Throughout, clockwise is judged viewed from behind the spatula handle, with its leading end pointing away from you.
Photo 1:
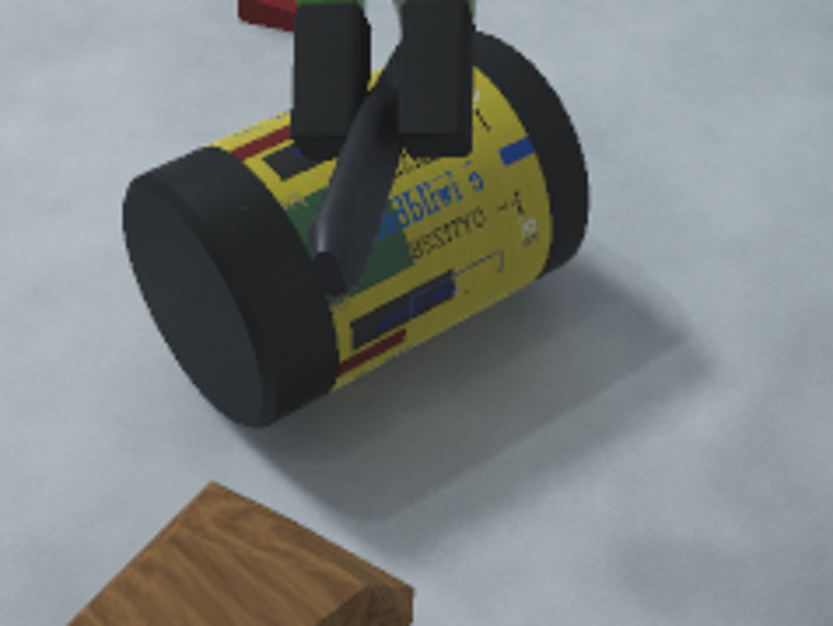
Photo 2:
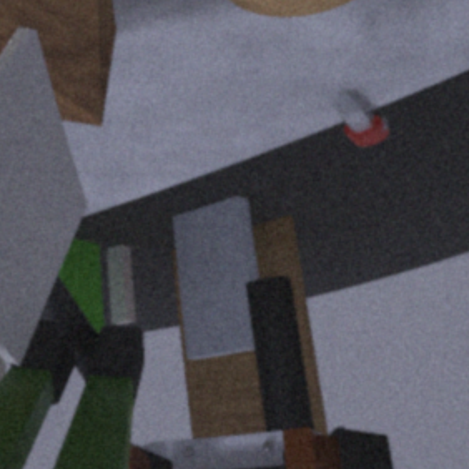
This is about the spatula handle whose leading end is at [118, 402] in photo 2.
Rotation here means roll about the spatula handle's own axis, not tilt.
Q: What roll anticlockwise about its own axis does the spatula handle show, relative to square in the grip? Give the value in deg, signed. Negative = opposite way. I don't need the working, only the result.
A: -13
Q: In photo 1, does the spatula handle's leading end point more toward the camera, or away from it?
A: toward
